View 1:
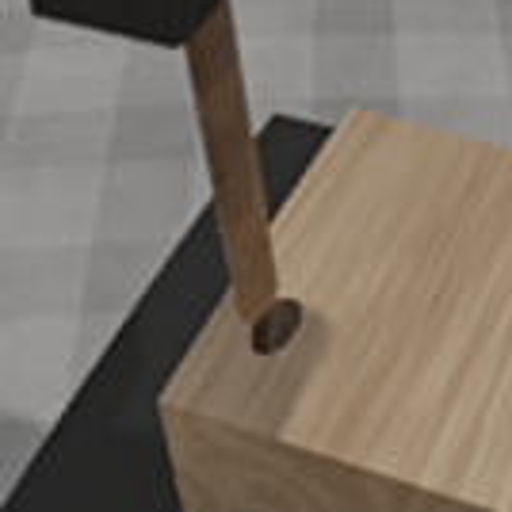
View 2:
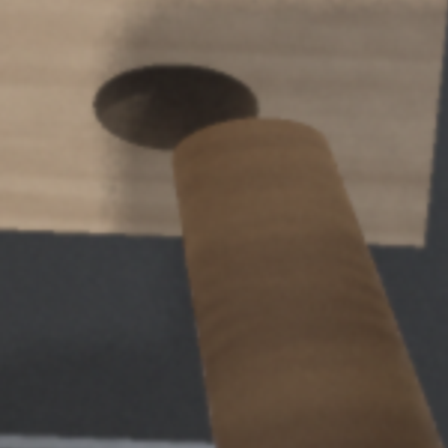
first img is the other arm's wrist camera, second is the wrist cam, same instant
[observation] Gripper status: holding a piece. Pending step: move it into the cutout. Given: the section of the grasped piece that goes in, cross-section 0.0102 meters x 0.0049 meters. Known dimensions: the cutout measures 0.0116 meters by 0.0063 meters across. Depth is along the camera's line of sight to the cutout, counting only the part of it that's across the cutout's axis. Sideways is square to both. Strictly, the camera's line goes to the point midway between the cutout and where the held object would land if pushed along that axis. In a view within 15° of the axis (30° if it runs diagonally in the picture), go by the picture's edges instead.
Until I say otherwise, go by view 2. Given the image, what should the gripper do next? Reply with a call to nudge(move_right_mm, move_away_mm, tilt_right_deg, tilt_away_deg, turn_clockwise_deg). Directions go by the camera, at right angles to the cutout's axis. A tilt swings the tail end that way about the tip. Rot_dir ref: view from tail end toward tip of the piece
nudge(-3.6, -1.6, 3, -4, 9)

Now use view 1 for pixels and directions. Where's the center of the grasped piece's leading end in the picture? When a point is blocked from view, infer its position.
(258, 298)

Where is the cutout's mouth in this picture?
(276, 325)

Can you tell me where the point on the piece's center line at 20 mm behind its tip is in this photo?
(236, 183)

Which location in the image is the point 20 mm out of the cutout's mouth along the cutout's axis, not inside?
(267, 223)

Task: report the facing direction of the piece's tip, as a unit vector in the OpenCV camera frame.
[0.03, 0.58, 0.82]

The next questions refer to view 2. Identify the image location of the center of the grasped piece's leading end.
(249, 150)

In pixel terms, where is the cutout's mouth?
(176, 107)

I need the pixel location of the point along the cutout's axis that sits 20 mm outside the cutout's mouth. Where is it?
(202, 195)

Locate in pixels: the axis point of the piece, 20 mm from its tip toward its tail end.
(283, 282)

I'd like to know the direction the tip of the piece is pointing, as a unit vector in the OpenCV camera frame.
[0.02, -0.33, 0.95]

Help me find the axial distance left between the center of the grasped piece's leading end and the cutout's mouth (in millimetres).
10

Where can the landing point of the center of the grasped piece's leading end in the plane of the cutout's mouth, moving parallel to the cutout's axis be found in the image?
(233, 111)

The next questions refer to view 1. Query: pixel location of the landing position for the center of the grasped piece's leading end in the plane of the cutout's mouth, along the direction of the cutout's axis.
(263, 345)

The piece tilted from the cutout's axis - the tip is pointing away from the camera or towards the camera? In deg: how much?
3 deg towards

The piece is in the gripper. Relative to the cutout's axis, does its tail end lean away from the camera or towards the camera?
Away

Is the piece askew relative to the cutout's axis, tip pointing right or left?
Right

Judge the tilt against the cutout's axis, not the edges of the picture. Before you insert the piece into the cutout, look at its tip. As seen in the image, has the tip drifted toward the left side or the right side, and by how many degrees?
The right side, 4 degrees
